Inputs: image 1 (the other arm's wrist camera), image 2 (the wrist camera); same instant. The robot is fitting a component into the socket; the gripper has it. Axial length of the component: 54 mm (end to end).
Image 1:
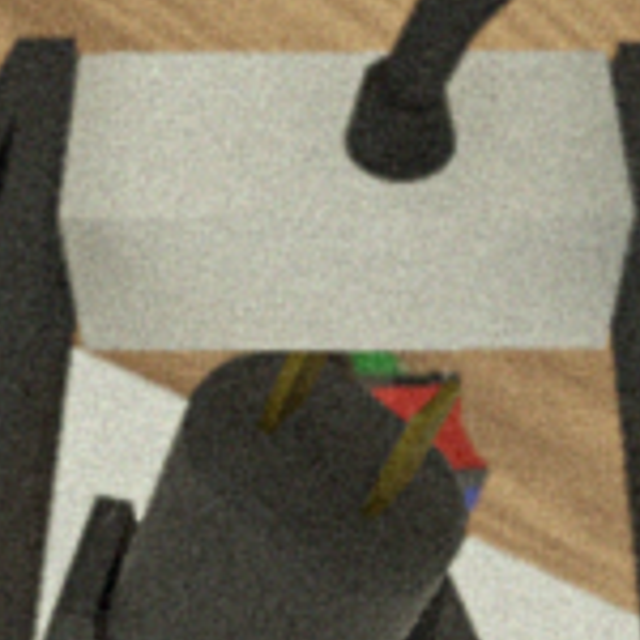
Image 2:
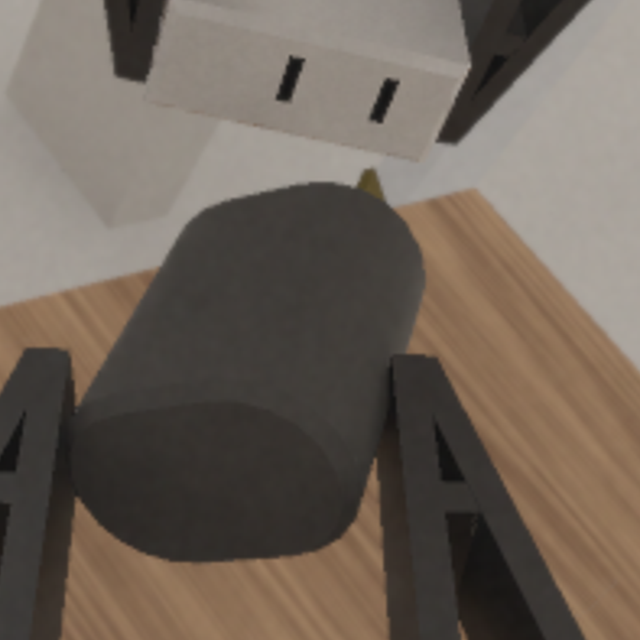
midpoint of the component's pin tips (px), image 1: (383, 354)
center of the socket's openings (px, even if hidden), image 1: (393, 286)
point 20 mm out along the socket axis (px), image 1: (386, 424)
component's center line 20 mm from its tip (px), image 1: (318, 483)
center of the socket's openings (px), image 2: (337, 90)
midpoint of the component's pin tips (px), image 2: (328, 200)
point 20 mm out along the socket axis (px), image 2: (344, 190)
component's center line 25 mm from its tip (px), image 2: (278, 314)
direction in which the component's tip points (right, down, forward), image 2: [0.29, -0.64, 0.71]
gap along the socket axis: 16 mm
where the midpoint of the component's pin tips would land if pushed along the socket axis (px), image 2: (324, 120)
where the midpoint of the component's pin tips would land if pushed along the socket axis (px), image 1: (388, 239)
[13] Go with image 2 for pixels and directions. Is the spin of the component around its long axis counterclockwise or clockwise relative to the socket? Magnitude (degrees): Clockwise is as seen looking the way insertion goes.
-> 38° counterclockwise
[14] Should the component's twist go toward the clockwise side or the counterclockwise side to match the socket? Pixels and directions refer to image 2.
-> clockwise
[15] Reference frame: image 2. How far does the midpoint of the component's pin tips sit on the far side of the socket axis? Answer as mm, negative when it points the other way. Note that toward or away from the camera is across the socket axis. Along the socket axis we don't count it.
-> 4
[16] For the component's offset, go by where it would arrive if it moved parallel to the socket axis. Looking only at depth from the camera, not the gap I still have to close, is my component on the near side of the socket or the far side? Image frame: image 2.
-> It's on the far side.
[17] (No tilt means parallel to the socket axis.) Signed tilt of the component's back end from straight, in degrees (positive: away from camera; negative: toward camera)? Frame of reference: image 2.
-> -11°
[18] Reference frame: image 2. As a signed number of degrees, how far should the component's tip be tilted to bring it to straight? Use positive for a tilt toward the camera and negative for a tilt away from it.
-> +11°
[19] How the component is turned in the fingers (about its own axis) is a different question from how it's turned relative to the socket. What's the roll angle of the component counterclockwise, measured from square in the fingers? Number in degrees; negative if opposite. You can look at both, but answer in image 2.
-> 23
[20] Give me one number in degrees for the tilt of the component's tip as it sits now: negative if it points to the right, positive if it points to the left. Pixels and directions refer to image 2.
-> -14°
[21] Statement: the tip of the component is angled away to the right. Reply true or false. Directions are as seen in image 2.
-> true
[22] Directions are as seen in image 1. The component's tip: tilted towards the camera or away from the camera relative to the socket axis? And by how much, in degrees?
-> 6° away
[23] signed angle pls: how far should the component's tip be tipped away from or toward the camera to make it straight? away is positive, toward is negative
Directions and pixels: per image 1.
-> -6°
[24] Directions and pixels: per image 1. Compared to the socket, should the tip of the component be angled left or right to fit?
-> Left.
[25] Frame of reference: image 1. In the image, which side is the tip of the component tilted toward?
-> Right
